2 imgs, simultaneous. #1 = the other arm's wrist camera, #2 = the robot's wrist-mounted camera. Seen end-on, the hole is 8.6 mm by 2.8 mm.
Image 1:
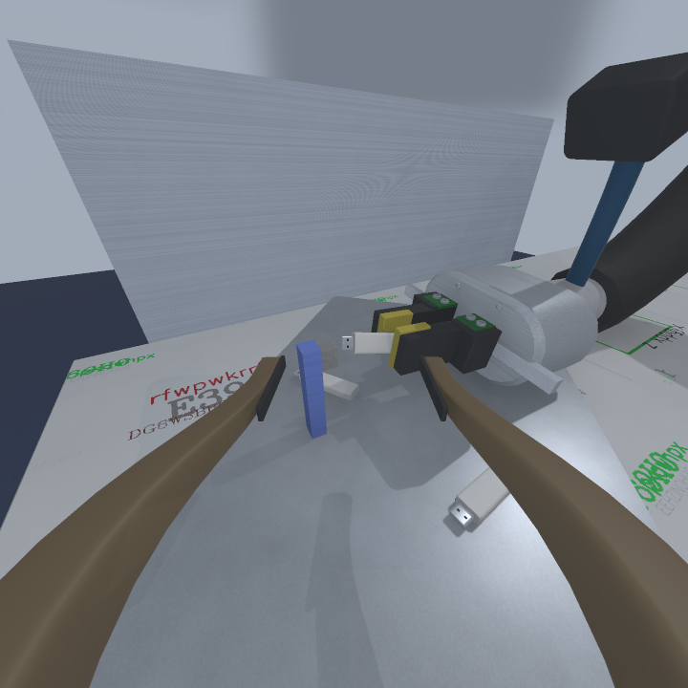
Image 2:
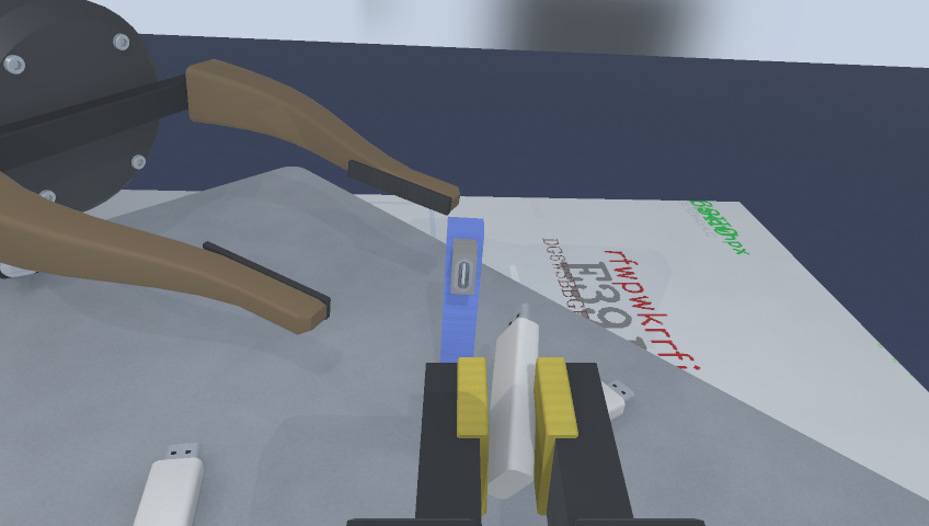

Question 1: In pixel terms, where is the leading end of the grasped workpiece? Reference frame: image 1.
[341, 343]
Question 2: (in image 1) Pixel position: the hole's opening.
[335, 354]
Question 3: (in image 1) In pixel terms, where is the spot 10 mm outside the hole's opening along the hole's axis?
[353, 349]
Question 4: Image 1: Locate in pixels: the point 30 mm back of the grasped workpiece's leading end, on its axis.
[387, 343]
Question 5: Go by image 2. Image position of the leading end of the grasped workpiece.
[518, 312]
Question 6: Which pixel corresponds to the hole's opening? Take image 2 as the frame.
[463, 275]
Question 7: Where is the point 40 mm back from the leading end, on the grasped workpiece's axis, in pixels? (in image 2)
[509, 450]
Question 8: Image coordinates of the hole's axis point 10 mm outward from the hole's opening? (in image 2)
[463, 296]
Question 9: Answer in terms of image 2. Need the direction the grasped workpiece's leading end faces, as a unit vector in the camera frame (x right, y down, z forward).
[0.11, -0.68, 0.72]
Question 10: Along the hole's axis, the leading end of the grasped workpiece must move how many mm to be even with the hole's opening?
9.5 mm
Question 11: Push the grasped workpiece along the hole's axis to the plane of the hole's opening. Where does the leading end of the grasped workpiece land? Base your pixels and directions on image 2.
[516, 291]
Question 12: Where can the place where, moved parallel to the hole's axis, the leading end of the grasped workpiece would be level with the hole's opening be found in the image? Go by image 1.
[325, 346]
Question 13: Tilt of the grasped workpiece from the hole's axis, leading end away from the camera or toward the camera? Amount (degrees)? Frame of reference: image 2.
Toward, 11.2°
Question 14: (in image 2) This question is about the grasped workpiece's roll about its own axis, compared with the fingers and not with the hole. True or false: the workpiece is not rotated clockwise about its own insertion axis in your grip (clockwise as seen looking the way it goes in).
False
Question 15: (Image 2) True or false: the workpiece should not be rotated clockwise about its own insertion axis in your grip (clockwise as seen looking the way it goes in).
True
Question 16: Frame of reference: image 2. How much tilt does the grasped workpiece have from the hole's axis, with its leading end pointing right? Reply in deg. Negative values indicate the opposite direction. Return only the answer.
+6.8
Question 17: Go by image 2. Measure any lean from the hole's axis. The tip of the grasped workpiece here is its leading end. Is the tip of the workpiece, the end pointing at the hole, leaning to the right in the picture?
Yes
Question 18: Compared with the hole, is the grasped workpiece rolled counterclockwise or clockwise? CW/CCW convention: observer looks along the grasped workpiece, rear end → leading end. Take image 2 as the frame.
Clockwise
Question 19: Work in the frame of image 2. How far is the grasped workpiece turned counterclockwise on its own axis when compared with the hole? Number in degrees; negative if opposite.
-26.7
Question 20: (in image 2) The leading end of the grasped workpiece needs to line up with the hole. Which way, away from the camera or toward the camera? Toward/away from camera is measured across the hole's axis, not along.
Toward
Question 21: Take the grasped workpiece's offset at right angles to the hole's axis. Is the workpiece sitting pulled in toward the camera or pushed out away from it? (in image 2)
Pushed out away from the camera, 6.0 mm.
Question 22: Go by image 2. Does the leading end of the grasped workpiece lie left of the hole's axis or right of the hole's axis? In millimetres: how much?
Right, 14.1 mm
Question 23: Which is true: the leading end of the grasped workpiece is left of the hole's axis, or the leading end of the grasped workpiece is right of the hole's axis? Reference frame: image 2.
Right
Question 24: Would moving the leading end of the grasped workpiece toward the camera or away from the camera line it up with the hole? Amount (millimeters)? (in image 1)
Toward, 14.5 mm
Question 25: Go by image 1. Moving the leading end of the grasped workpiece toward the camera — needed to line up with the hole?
Yes
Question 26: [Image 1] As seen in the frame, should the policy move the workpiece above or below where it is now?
Below
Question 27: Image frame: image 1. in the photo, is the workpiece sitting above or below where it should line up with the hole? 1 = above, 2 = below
1
